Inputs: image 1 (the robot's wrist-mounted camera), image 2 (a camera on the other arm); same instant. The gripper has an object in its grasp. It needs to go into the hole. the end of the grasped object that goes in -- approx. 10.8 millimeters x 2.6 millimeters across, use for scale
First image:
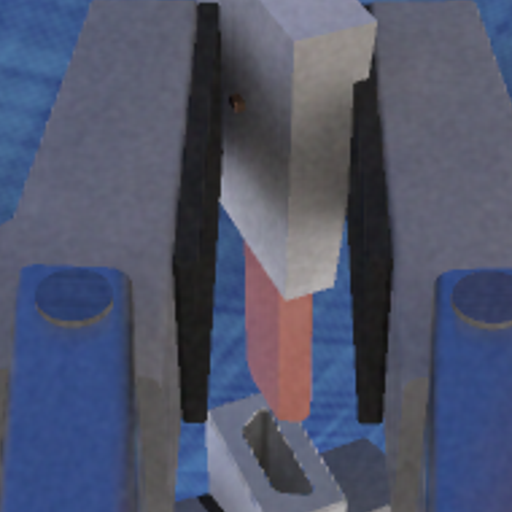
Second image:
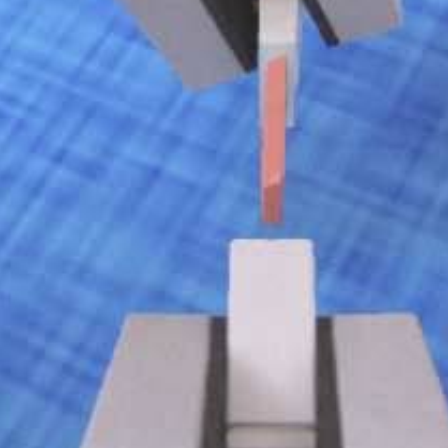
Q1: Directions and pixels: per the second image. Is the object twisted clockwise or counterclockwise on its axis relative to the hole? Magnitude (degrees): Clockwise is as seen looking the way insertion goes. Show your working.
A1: Across its tip, its midline runs from [262, 206] to [280, 206]
Matched to the hole, that would run from [262, 206] to [280, 206]
So it's rolled about 0°
Answer: 0°

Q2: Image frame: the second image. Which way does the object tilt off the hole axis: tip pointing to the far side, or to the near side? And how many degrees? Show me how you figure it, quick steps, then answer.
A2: Tip at [271, 206]
30 mm back along its center line: [278, 35]
If it were straight, that would be at [271, 22]
The difference has a component of 13.2 px to the far side
At about 5.34 px/mm, that's 13.2 / 5.34 = 2.5 mm
Its tail end leans asin(2.5 / 30) = 5° that way, so its tip points to the near side
Answer: Near side, 5°

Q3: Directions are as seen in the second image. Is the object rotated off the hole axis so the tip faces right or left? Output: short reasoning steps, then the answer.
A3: Tip at [271, 206]
30 mm back along its center line: [278, 35]
If it were straight, that would be at [271, 22]
The difference has a component of 7.3 px right
At about 7.5 px/mm, that's 7.3 / 7.5 = 1.0 mm
Its tail end leans asin(1.0 / 30) = 2° that way, so its tip points left
Answer: Left
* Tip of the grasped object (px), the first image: [274, 395]
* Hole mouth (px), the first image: [274, 454]
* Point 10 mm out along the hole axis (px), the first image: [274, 396]
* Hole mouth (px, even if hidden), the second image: [271, 281]
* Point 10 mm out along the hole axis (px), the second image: [271, 207]
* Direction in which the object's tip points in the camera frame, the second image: [-0.03, 0.68, -0.73]
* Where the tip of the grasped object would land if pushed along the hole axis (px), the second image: [271, 281]
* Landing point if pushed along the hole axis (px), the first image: [274, 454]

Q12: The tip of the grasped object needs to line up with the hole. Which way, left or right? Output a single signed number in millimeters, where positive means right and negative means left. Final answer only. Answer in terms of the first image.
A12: 0.0
